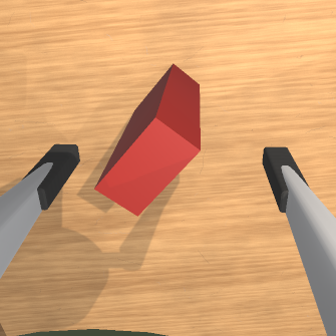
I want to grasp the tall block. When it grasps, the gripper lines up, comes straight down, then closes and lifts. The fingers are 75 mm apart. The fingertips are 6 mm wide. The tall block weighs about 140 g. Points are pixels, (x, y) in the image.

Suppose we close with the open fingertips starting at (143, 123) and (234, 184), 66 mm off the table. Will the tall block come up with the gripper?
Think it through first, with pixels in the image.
Way in: a finger hits the tall block at (122, 162).
Answer: No.
